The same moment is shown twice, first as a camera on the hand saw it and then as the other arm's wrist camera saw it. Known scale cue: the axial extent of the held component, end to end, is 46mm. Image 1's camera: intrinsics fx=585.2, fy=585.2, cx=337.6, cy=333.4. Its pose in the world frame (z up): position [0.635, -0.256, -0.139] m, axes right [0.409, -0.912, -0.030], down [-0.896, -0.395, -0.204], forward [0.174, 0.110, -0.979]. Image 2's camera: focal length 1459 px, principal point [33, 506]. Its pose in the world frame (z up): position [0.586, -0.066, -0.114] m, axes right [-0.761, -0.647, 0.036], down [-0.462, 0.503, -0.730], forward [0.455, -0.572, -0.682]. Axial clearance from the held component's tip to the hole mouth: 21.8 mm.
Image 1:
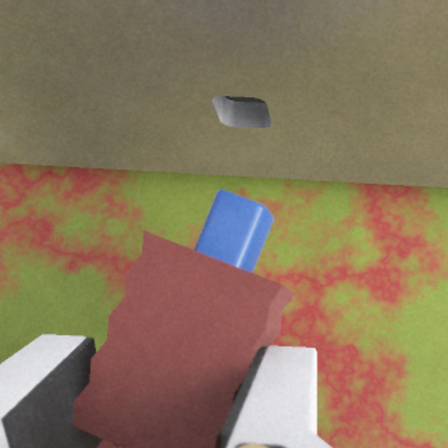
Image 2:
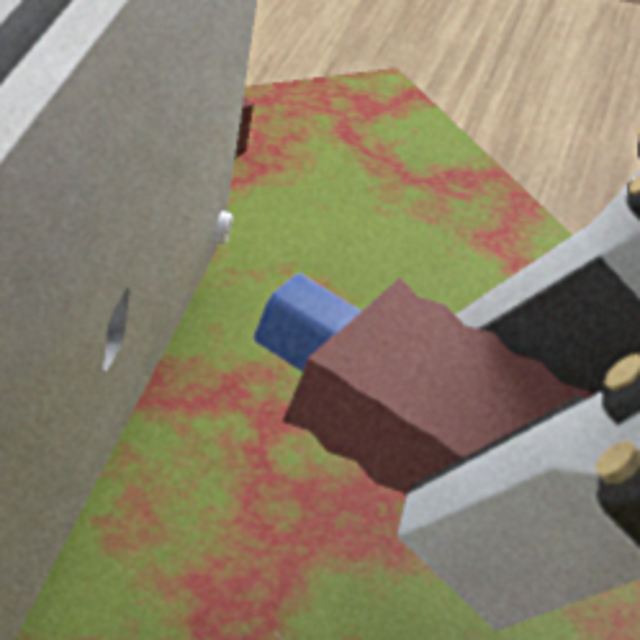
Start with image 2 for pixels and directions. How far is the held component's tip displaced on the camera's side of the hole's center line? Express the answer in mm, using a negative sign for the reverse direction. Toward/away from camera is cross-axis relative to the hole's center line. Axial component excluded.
0
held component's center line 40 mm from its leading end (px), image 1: [161, 417]
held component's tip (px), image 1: [247, 203]
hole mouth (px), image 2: [116, 329]
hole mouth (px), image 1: [242, 112]
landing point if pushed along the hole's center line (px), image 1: [260, 91]
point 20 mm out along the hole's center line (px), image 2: [248, 361]
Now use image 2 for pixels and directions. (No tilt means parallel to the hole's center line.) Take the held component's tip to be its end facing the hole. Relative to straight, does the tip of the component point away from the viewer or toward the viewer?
away
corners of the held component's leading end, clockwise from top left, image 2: [268, 296], [300, 270], [282, 316], [251, 342]
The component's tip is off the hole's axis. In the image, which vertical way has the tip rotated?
Up
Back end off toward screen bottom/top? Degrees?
Toward screen bottom, 18°
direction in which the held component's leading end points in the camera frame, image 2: [-0.76, -0.56, 0.32]
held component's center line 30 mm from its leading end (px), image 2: [456, 420]
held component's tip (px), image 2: [275, 306]
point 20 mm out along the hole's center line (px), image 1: [231, 209]
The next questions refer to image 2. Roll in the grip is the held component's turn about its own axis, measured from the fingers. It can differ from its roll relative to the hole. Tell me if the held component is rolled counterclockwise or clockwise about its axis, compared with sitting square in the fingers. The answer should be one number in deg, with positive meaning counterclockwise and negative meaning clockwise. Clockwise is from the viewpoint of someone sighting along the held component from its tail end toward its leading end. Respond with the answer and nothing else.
+1
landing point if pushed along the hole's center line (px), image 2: [130, 272]
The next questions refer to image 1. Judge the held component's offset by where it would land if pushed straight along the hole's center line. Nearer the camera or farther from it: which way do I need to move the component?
Farther from it.
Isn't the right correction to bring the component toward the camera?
No
